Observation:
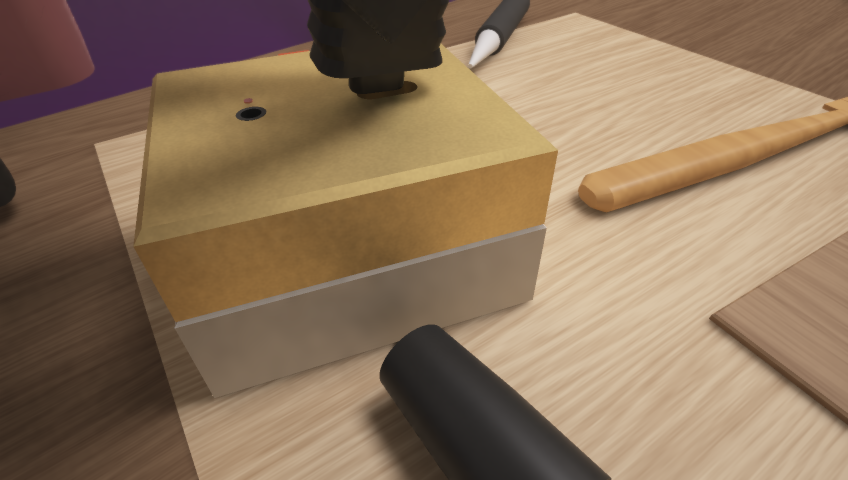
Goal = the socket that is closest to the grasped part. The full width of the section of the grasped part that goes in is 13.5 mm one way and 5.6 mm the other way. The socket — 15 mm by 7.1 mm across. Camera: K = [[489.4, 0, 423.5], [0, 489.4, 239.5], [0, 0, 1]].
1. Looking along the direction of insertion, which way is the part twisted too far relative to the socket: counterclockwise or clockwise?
counterclockwise

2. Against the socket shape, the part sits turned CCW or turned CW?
CCW

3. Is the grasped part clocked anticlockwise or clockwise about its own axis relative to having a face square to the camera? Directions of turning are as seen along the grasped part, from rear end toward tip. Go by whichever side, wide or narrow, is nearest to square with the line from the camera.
anticlockwise

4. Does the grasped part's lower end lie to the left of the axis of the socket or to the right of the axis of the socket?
left

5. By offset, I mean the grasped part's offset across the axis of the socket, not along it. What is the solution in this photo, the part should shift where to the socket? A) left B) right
B

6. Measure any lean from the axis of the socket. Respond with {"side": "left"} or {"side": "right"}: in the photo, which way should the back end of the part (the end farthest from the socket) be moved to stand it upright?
{"side": "left"}

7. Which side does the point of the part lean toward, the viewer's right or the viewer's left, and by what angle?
The viewer's left, 5°
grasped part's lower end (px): [376, 86]
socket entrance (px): [387, 89]
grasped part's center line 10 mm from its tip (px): [377, 44]
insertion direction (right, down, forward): [0.02, 0.75, 0.66]
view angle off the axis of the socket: 66°
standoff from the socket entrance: 1.2 mm
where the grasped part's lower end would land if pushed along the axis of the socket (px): [377, 91]
